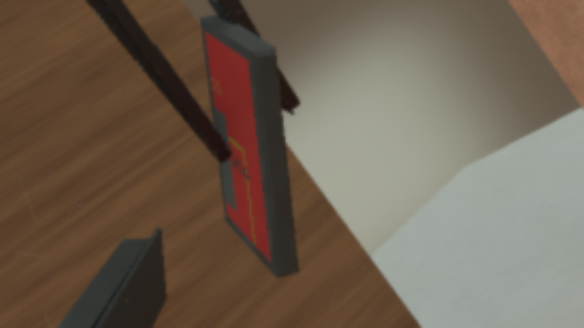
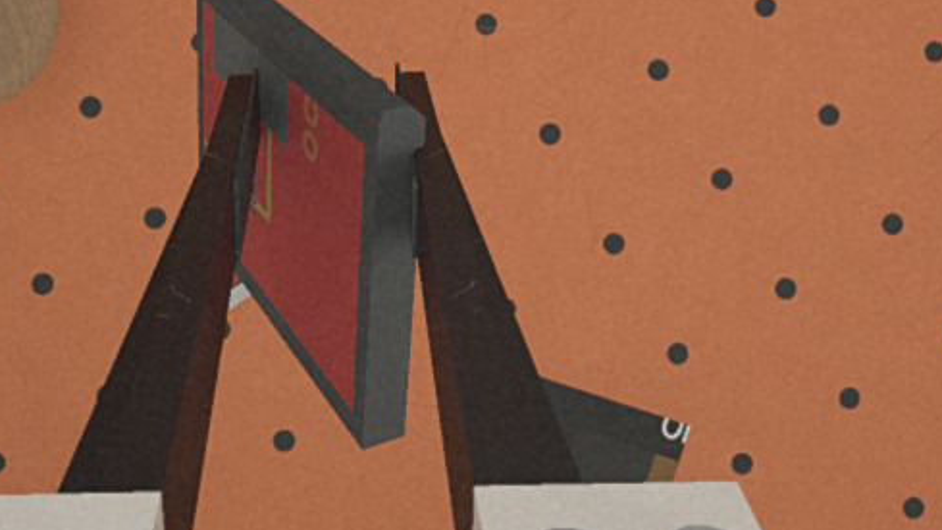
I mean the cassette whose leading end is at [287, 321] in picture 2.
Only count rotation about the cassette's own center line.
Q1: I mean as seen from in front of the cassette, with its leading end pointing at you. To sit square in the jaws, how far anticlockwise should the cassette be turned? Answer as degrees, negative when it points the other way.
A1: 26
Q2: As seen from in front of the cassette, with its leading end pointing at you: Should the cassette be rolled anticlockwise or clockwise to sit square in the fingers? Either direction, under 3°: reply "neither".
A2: anticlockwise
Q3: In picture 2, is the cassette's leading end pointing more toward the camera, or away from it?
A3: away
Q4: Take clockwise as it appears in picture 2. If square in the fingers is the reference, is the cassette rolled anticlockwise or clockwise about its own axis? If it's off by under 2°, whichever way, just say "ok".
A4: anticlockwise
